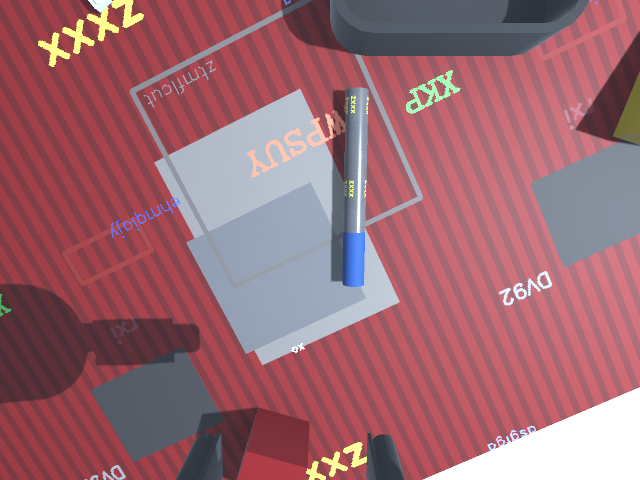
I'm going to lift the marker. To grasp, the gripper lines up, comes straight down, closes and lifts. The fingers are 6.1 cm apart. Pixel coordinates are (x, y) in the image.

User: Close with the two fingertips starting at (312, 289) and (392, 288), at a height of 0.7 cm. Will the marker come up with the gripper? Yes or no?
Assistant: Yes
